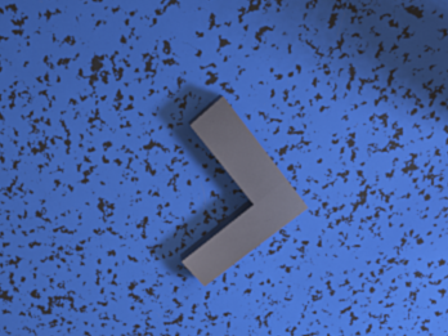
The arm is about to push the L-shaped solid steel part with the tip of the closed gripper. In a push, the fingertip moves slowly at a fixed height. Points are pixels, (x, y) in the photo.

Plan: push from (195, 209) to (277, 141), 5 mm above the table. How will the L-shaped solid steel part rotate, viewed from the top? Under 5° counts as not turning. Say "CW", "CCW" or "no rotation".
CW
